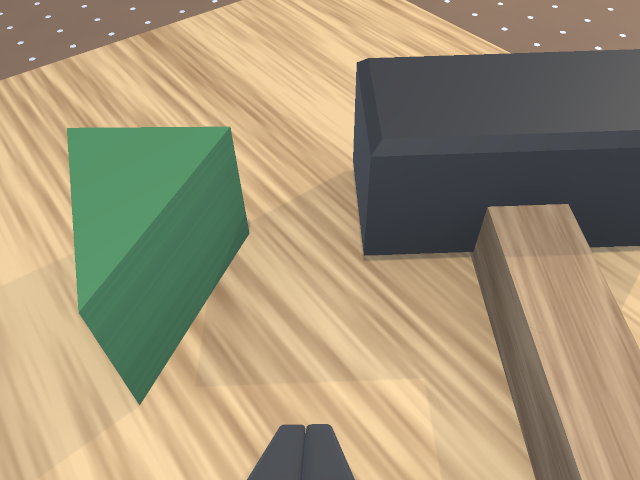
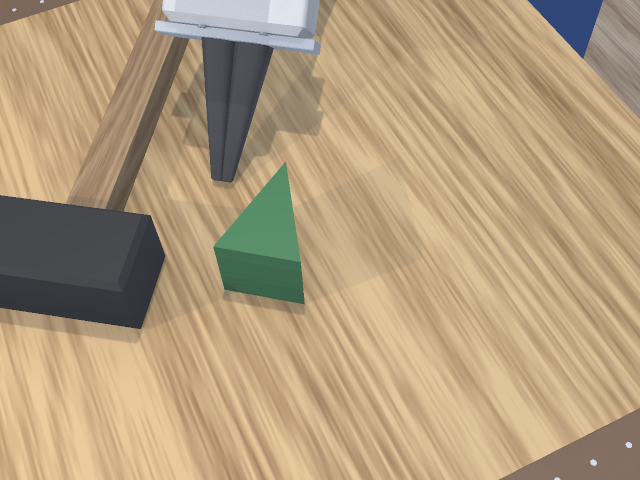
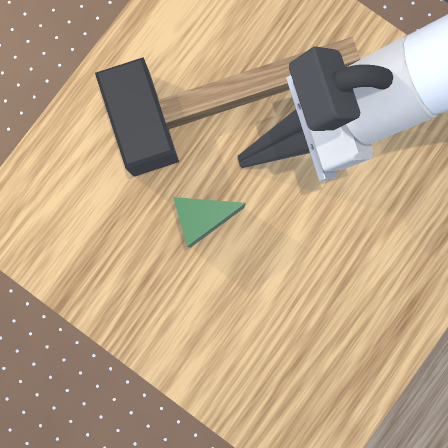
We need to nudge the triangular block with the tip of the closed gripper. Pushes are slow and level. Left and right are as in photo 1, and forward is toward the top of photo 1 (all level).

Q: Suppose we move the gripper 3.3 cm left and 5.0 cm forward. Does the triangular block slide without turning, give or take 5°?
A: No.
